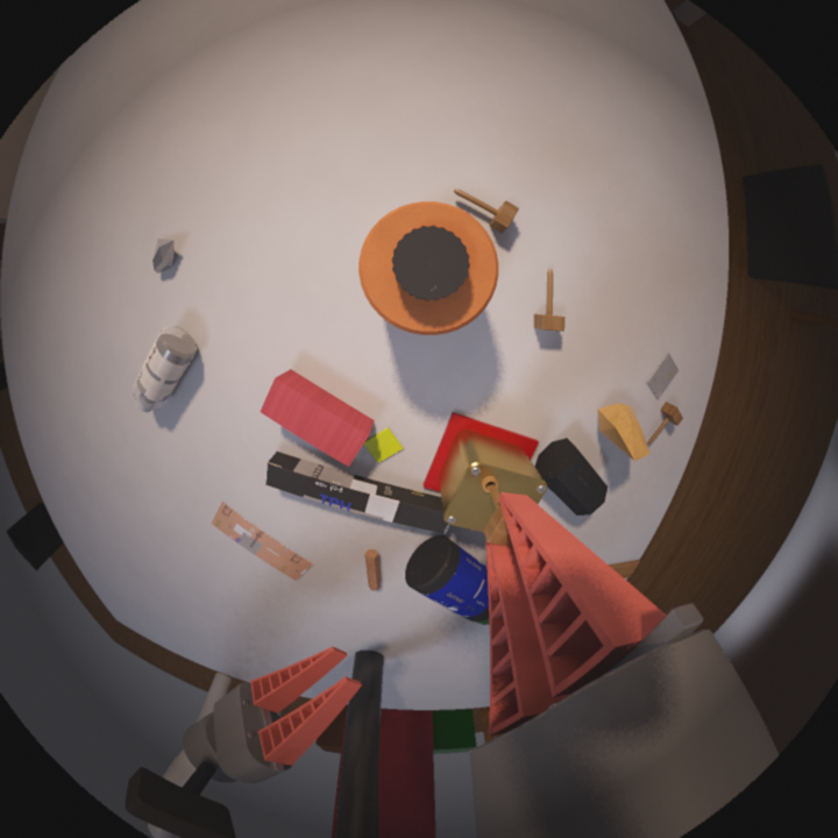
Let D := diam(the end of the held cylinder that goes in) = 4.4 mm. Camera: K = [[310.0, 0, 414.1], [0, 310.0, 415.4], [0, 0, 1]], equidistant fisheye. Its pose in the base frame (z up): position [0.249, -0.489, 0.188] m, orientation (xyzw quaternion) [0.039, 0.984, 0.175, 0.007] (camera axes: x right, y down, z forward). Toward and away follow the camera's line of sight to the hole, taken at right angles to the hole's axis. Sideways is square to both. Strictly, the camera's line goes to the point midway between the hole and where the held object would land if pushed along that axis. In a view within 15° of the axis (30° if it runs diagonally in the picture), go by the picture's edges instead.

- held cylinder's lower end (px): (492, 487)
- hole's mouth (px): (490, 485)
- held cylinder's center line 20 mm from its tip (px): (500, 507)
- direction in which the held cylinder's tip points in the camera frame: [0.00, -0.34, 0.94]
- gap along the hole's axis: 1 mm
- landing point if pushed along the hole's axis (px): (491, 486)
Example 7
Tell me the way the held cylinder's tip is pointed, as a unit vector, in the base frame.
[0.00, 0.00, -1.00]
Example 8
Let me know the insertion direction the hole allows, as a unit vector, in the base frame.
[0.00, 0.00, -1.00]
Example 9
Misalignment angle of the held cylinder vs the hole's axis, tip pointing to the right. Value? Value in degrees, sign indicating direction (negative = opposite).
0
